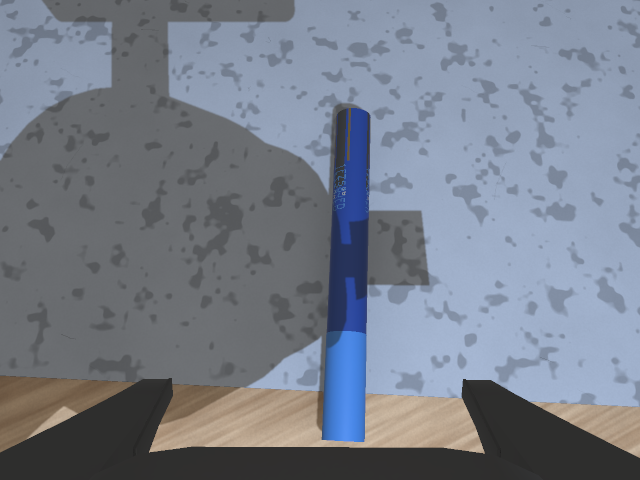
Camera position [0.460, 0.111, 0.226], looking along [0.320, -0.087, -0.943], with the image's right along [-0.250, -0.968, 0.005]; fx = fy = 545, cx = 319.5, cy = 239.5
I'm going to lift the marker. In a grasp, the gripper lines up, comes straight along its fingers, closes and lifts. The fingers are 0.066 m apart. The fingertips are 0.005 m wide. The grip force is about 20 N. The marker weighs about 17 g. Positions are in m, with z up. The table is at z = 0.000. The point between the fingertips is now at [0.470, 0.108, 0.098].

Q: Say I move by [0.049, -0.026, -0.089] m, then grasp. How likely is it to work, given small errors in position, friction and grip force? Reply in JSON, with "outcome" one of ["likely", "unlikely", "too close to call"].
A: {"outcome": "likely"}
